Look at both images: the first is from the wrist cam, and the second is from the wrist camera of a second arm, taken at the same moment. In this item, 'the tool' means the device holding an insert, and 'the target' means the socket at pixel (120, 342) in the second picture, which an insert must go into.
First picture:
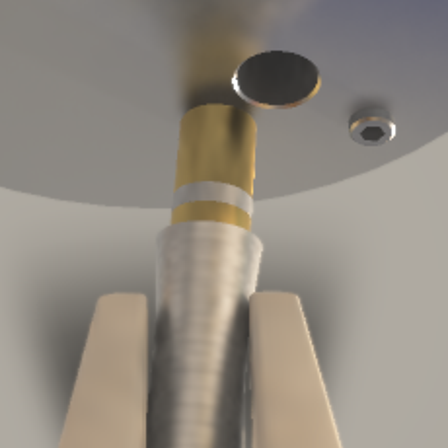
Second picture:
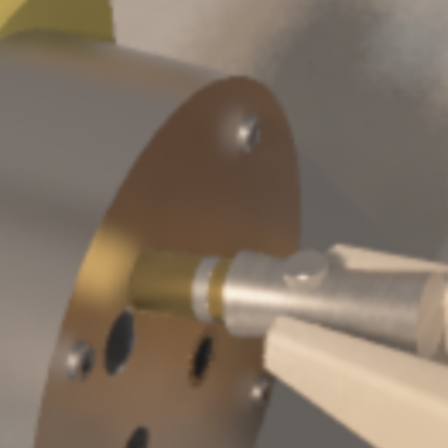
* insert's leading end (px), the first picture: (218, 123)
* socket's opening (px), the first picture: (277, 81)
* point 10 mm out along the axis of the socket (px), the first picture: (278, 151)
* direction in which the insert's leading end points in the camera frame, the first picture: [0.08, -0.93, 0.37]
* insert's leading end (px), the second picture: (143, 281)
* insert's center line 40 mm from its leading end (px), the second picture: (410, 313)
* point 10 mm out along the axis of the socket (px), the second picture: (183, 361)
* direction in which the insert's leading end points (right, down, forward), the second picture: [-0.89, -0.19, 0.42]
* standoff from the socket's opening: 1.0 mm
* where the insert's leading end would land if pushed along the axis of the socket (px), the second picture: (137, 279)
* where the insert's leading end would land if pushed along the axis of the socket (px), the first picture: (218, 116)
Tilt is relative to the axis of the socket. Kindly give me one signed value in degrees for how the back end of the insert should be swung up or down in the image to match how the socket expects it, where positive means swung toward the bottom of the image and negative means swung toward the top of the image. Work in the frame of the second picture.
+8°
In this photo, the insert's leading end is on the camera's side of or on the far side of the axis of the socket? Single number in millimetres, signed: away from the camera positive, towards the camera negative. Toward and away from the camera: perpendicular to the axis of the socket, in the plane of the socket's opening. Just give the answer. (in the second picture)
-0.3
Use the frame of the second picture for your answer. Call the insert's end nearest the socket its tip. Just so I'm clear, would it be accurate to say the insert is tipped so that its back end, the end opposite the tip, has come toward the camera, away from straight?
Yes
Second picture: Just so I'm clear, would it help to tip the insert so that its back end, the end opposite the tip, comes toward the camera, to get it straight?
No
